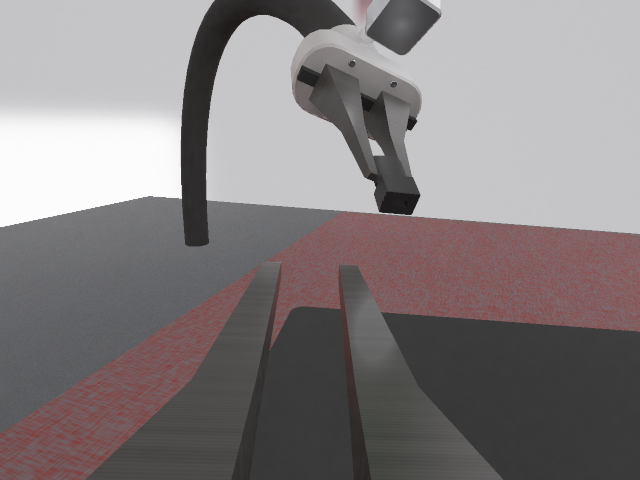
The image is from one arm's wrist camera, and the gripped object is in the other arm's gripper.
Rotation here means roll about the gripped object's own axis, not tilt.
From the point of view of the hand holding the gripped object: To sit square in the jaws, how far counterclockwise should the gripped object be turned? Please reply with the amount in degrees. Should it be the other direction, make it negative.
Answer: 15.8
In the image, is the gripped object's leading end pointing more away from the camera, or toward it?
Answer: Toward
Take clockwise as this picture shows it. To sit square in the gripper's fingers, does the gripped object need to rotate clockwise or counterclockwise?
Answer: Clockwise
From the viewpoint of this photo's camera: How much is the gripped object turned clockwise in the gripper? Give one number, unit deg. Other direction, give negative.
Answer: -15.8
